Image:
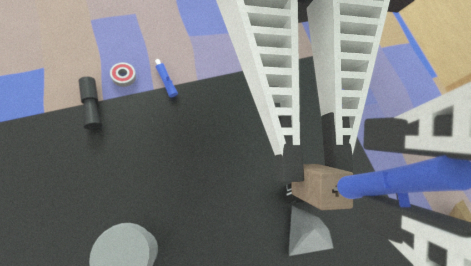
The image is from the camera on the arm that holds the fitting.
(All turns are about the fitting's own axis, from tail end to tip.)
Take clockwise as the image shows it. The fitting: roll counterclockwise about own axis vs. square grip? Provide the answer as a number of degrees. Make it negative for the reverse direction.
1
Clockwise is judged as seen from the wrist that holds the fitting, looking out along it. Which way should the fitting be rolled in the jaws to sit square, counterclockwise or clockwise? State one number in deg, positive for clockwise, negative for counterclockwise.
1
